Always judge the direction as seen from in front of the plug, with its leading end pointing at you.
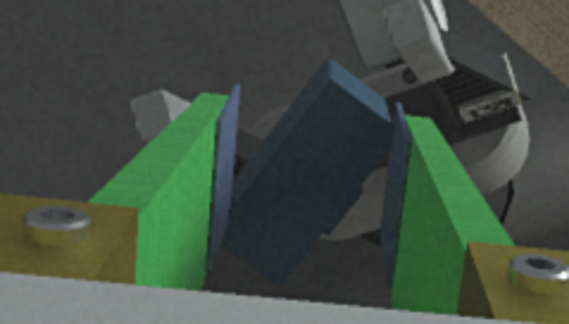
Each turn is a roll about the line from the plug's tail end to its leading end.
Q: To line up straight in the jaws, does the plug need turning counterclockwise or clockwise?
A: Clockwise

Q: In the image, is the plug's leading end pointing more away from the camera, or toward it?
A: Away

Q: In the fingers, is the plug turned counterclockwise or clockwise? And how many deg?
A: Counterclockwise, 31°
